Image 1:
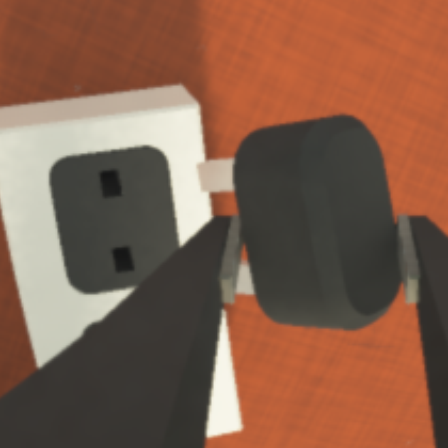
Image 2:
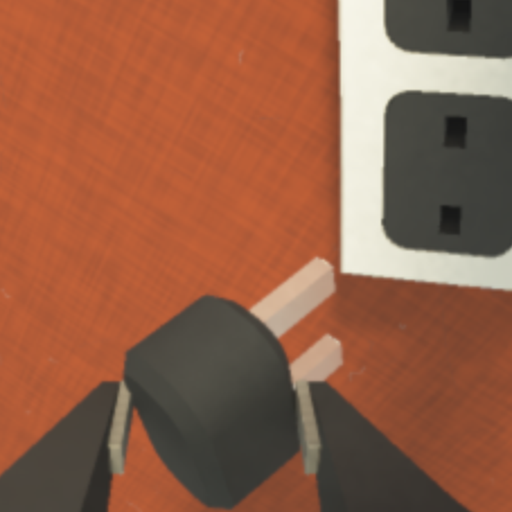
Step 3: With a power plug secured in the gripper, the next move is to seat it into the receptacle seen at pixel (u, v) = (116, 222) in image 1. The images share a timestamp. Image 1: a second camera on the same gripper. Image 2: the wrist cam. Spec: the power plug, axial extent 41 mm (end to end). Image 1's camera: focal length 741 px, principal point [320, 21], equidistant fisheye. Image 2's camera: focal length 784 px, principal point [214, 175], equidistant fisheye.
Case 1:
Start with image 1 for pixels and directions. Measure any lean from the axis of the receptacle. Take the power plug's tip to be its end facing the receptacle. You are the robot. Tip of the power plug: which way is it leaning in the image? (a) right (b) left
b
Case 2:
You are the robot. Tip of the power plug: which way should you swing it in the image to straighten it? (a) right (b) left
a
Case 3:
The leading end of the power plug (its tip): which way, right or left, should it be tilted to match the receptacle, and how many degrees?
Right, 33.8°
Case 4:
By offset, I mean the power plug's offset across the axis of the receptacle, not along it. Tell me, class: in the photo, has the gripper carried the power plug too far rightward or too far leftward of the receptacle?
It has carried it too far rightward.
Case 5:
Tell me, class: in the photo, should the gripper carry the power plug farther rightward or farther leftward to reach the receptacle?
It should carry it farther leftward.
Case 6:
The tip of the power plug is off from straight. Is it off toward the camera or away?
away
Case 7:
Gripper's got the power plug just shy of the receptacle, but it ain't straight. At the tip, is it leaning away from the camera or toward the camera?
Away
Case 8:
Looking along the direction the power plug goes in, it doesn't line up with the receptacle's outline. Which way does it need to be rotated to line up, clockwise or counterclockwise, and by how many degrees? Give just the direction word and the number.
counterclockwise 2.7
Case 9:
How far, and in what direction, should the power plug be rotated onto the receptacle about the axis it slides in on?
2.7 degrees counterclockwise
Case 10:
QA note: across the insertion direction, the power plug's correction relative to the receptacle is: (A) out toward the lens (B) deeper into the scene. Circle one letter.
B
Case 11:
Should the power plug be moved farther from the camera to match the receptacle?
Yes
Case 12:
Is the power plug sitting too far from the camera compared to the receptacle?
No
